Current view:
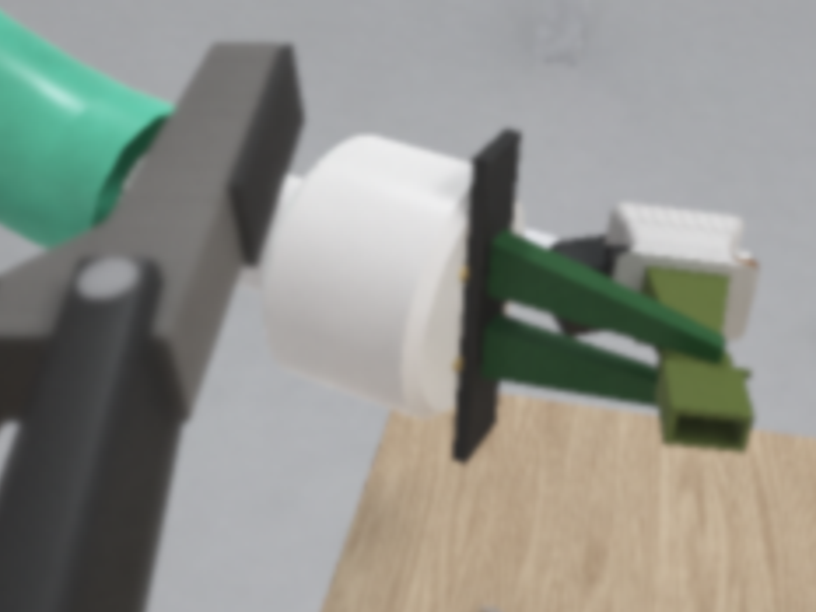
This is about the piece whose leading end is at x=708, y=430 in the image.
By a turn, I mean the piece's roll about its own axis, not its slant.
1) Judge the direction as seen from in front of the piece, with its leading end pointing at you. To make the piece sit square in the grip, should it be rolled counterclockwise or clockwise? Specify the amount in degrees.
Counterclockwise, 3.8°
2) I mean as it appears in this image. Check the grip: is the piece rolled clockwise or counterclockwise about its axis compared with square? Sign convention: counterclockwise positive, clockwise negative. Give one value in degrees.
-3.8
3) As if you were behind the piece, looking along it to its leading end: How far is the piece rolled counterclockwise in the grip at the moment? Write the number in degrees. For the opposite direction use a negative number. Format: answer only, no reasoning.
3.8
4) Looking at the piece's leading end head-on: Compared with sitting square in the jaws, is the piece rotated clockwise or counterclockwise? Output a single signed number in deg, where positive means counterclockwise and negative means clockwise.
-3.8
